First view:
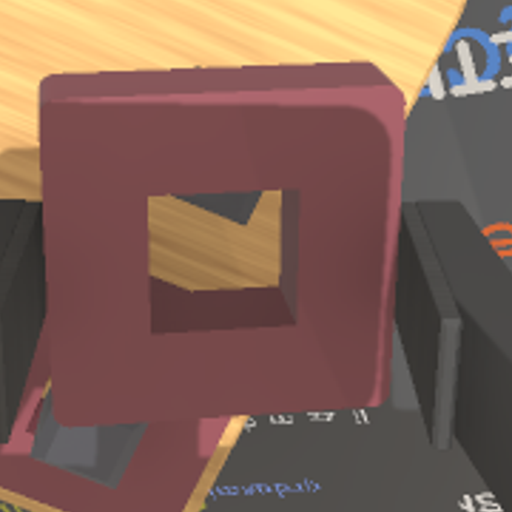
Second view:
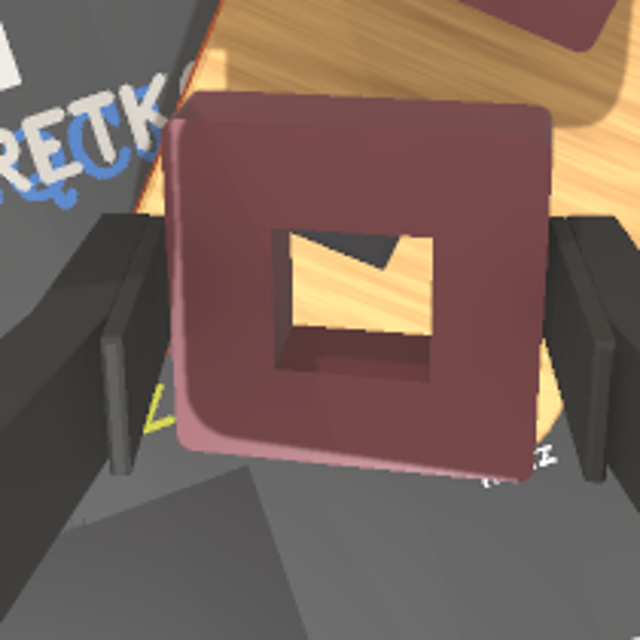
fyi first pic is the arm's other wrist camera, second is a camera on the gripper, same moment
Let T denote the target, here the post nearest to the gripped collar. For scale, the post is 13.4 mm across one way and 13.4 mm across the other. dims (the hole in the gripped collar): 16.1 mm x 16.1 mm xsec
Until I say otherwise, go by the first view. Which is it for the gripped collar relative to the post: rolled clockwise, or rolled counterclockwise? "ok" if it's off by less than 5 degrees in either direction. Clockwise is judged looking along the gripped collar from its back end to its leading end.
Counterclockwise
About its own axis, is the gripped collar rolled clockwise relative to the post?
No
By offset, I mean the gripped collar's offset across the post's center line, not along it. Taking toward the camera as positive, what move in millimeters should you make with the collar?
1 mm
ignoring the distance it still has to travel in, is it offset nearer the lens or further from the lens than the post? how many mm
further from the lens, 1 mm
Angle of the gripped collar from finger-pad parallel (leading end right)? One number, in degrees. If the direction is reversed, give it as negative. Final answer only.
-8.4
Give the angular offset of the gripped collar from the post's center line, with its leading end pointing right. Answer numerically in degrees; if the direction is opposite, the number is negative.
-8.4
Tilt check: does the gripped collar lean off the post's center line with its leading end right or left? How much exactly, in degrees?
Left, 8.4 degrees
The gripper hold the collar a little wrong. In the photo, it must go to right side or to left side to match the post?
Right side
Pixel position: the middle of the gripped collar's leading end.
(211, 226)
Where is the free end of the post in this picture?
(219, 169)
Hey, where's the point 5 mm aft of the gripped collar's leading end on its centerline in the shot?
(217, 244)
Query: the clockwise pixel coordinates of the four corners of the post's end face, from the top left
(200, 122), (269, 151), (238, 214), (170, 186)
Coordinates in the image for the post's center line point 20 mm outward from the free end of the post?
(219, 233)
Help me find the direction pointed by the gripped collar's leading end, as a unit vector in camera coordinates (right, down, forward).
[-0.11, -0.32, 0.94]
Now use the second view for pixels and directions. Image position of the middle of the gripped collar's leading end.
(365, 263)
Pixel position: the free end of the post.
(356, 211)
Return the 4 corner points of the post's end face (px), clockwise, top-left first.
(335, 162), (409, 192), (376, 258), (304, 229)
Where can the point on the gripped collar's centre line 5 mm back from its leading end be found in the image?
(358, 284)
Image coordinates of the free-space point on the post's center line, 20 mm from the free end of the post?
(356, 283)
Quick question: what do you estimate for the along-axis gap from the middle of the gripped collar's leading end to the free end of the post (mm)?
16 mm
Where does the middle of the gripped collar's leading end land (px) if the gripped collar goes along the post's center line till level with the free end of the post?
(364, 205)
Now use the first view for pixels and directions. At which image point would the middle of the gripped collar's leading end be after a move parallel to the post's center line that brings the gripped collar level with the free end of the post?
(212, 174)
